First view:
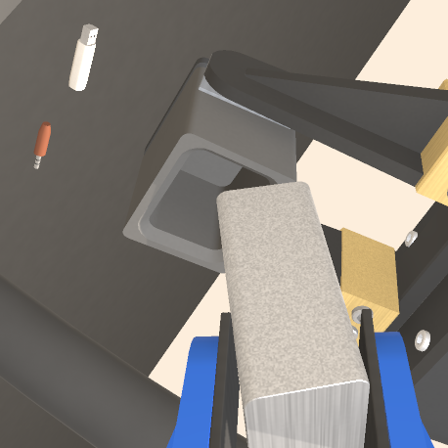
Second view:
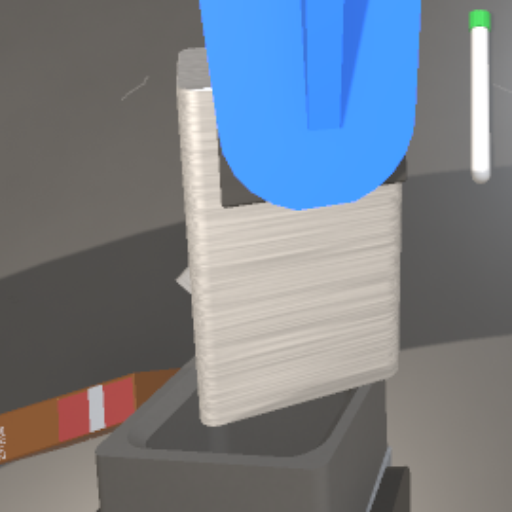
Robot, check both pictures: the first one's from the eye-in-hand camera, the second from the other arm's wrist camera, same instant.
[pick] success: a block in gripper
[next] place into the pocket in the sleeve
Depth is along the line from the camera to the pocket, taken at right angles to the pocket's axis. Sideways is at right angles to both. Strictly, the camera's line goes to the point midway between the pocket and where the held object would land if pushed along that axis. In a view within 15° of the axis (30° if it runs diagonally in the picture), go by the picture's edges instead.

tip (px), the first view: [265, 232]
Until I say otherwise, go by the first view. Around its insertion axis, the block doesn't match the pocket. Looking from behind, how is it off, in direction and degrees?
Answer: Counter-clockwise by 32°
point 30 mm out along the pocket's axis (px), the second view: [244, 202]
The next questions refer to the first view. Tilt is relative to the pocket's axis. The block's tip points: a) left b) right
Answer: a
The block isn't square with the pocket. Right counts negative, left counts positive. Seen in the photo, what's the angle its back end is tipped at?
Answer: -9°
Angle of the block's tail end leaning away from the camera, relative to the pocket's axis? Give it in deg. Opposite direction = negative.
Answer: -1
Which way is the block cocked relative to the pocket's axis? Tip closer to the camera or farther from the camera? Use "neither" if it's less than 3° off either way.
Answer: neither
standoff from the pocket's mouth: 12.0 mm
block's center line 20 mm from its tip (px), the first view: [283, 317]
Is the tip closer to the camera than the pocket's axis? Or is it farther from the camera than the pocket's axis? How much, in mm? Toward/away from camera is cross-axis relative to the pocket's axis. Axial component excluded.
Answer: 6.5 mm closer
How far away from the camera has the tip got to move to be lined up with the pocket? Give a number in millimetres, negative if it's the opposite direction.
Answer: 6.5
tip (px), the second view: [298, 356]
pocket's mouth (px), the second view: [255, 399]
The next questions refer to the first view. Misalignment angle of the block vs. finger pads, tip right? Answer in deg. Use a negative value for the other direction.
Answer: -9
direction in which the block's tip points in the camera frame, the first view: [-0.19, -0.61, 0.77]
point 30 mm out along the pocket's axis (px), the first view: [191, 330]
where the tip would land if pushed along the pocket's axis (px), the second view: [302, 441]
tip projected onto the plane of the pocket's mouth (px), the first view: [266, 190]
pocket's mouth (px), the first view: [207, 209]
